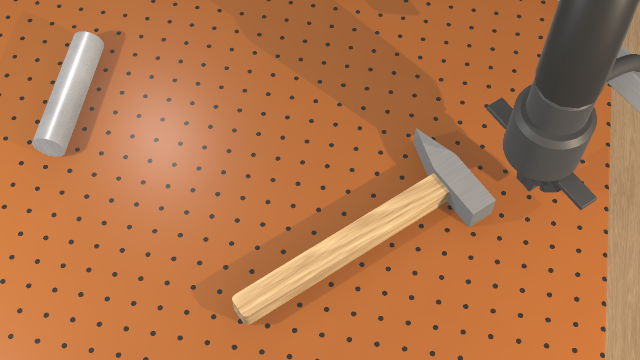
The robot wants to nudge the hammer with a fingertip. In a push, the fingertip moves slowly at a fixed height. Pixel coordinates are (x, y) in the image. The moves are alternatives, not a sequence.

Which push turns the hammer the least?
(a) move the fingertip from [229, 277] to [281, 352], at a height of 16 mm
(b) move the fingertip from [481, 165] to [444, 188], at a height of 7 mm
(b)
